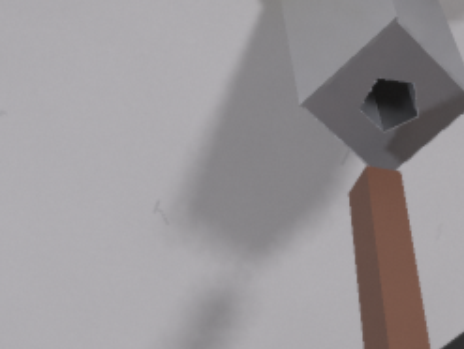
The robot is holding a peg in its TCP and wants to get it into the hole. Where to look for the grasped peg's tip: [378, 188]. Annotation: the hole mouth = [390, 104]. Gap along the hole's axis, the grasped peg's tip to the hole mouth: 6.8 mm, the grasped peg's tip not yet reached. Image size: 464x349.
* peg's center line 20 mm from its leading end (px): [389, 275]
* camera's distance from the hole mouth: 16.0 cm
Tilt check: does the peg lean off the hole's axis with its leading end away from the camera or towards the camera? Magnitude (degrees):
3° away
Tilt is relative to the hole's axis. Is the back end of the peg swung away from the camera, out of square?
No
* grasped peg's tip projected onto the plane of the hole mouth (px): [371, 161]
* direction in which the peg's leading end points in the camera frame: [-0.09, -0.66, 0.75]
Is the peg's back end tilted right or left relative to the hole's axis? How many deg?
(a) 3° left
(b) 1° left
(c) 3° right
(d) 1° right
a
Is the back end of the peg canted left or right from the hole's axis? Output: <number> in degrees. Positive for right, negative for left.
-3
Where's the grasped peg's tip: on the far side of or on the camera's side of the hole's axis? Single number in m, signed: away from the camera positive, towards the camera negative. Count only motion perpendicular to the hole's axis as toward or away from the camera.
0.0075
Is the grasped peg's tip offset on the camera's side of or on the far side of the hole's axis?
far side
